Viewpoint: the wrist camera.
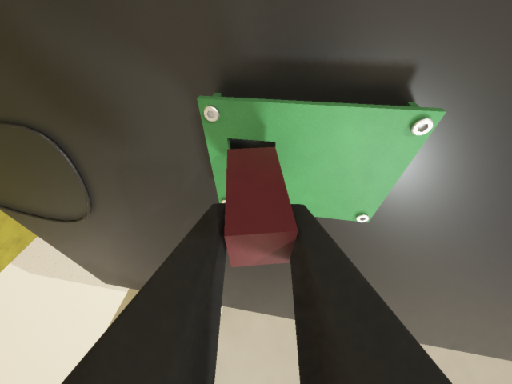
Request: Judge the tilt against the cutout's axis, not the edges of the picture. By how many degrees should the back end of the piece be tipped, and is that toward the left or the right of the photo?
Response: 12.6°, toward the left.
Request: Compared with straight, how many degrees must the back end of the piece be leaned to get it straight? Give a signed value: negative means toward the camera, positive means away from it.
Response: +3.3°
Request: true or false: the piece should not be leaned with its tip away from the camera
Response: true
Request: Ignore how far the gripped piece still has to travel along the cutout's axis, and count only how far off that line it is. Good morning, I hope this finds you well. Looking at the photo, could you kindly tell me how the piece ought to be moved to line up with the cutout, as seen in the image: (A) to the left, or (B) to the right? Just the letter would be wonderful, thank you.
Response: A
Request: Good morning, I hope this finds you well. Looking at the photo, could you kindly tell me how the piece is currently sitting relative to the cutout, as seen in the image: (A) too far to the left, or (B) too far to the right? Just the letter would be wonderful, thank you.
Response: B
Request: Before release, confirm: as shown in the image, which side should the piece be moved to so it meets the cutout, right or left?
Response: Left
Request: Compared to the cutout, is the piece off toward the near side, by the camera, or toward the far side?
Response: Toward the near side, 4 mm.
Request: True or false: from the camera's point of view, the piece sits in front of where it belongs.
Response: True
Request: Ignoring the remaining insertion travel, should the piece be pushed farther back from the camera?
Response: Yes.
